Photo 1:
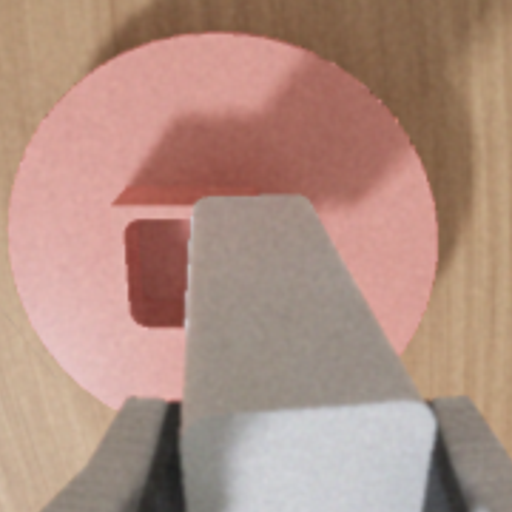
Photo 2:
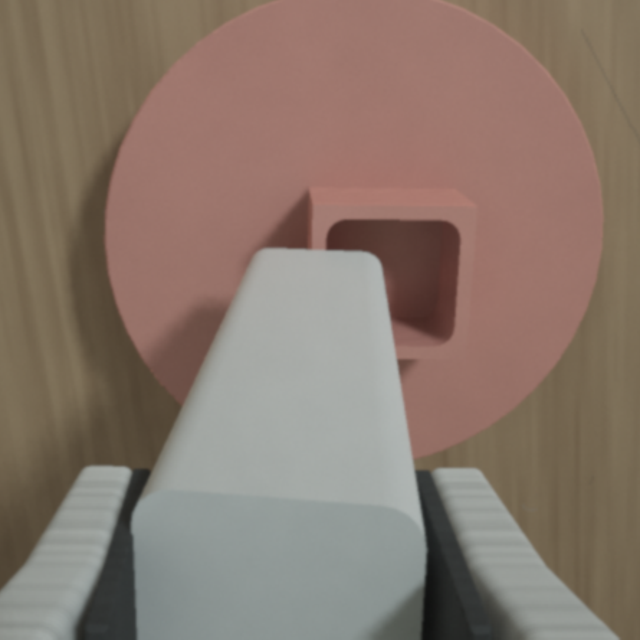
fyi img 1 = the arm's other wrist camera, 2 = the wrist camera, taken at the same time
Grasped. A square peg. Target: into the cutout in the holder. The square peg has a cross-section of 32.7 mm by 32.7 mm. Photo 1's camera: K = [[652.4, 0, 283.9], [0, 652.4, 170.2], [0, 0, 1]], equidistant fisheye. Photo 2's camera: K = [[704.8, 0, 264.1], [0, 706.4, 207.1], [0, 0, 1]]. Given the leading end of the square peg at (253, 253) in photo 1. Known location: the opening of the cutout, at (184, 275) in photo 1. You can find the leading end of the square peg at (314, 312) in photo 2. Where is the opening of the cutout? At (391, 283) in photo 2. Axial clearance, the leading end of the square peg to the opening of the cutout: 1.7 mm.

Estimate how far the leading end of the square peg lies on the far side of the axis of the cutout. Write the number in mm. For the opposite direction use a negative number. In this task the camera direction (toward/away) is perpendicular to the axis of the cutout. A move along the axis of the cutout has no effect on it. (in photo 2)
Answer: 1.3
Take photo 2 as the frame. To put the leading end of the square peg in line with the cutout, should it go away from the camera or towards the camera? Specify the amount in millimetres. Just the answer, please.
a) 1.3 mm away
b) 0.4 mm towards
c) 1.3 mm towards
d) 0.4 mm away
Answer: c
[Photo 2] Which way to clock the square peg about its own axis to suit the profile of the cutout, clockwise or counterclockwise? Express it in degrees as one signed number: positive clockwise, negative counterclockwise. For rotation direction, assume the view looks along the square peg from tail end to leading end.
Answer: 0
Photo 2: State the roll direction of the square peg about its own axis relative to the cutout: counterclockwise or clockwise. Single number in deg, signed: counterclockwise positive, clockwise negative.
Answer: 0
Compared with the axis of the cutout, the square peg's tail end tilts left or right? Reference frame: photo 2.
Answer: left
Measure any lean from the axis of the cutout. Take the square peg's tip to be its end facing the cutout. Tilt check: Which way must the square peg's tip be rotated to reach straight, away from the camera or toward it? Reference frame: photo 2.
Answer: The tip must be rotated 2° toward the camera.
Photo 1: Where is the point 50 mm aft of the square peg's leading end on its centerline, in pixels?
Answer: (271, 339)
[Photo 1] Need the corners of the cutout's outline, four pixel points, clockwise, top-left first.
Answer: (122, 218), (243, 219), (245, 329), (130, 327)
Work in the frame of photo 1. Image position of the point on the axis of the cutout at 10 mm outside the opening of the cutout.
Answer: (180, 289)
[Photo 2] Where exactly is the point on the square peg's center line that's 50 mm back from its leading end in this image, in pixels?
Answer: (301, 410)
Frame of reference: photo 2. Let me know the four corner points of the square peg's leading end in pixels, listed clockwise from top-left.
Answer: (249, 247), (382, 252), (377, 377), (249, 369)
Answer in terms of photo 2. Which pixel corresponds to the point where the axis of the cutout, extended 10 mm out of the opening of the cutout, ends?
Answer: (397, 297)
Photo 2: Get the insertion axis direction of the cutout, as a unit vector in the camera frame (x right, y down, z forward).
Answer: [0.02, -0.22, 0.98]
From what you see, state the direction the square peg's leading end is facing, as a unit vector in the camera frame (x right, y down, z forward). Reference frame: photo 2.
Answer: [0.11, -0.21, 0.97]
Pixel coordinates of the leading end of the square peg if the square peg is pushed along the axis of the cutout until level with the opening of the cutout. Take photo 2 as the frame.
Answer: (313, 310)
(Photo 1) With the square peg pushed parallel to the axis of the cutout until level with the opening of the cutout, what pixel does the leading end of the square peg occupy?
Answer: (253, 251)
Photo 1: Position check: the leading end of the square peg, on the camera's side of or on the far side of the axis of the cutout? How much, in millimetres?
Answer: camera's side, 11.0 mm
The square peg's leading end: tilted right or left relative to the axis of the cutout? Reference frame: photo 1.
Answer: left
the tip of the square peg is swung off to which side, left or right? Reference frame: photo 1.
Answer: left
